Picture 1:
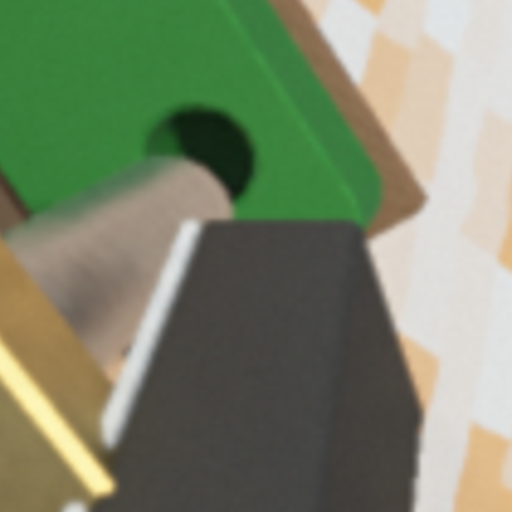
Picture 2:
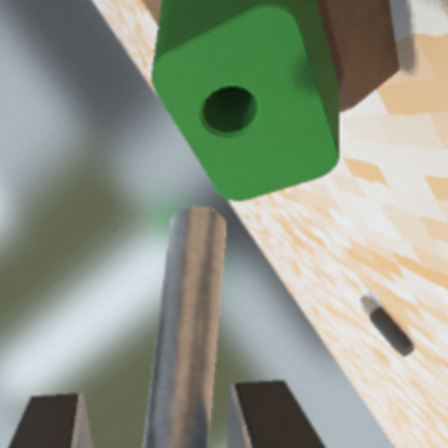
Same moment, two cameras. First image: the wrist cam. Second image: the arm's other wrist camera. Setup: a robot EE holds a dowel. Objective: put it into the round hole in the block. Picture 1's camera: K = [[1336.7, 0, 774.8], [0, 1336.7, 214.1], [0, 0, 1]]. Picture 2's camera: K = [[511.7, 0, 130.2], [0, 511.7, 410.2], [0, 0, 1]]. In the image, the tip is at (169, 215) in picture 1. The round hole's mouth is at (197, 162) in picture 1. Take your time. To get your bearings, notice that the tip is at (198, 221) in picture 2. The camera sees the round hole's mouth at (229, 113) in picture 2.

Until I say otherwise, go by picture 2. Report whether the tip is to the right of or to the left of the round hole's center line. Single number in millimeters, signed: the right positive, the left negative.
-4

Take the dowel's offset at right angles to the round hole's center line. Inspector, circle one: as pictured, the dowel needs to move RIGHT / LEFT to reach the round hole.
Right

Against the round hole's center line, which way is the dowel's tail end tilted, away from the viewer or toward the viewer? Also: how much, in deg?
0°
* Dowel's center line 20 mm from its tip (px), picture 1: (92, 272)
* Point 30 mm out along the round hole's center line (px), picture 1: (101, 223)
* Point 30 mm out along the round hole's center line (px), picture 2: (220, 238)
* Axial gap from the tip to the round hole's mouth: 27 mm
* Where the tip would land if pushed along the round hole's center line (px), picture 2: (208, 111)
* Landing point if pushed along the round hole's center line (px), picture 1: (241, 163)
